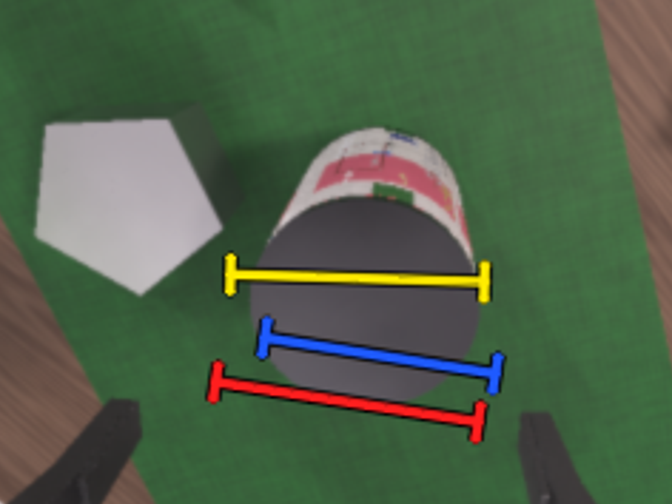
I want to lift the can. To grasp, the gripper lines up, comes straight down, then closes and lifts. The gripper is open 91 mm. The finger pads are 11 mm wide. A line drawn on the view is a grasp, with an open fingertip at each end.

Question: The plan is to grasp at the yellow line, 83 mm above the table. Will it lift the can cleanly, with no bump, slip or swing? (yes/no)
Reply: yes
